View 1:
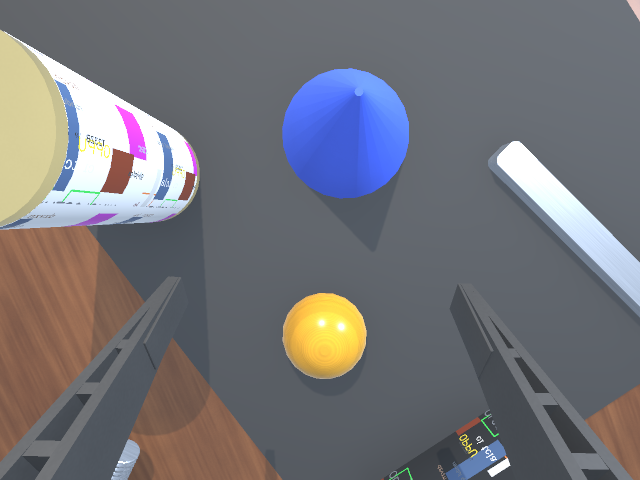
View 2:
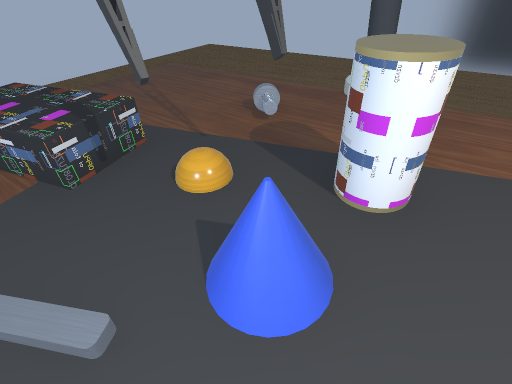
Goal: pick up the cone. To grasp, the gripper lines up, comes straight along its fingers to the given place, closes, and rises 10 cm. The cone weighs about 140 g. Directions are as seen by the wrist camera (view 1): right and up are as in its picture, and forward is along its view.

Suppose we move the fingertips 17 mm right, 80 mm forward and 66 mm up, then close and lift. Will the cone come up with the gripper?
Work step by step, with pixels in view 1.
Open fingertips: [270, 156] and [428, 159]
Their height above the table: 29 mm
Way in: clear.
The fingers overlap it by 10 mm from their tips.
They meet a corner or a slope.
That's too steep for friction to hold.
Answer: No.
